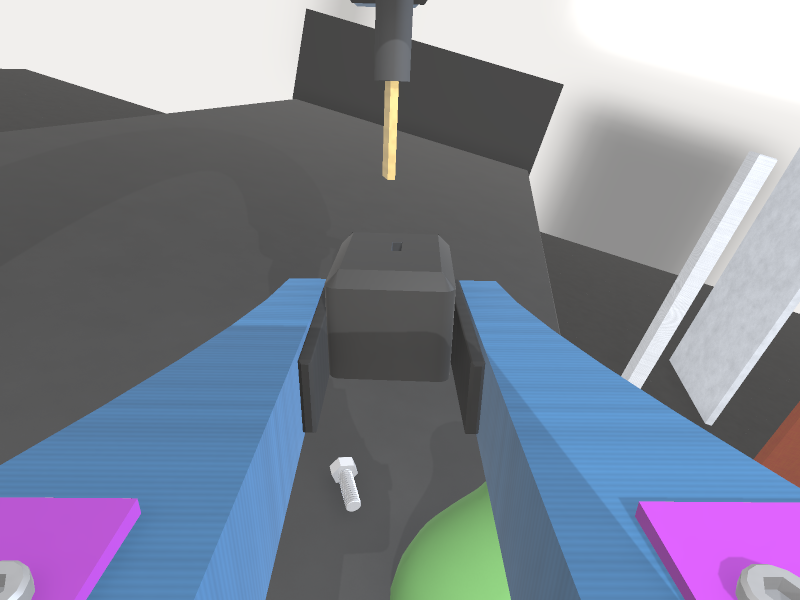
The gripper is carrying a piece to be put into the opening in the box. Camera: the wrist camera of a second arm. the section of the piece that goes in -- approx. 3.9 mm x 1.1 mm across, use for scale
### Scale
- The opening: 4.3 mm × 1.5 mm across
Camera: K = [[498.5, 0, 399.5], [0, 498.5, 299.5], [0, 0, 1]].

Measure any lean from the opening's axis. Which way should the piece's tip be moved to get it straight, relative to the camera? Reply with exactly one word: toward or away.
away
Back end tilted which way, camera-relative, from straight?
Away from the camera.
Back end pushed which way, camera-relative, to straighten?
Toward the camera.
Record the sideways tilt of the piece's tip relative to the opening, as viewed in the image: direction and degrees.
Left, 2°
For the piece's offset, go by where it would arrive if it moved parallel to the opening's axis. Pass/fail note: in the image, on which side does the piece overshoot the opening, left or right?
Left
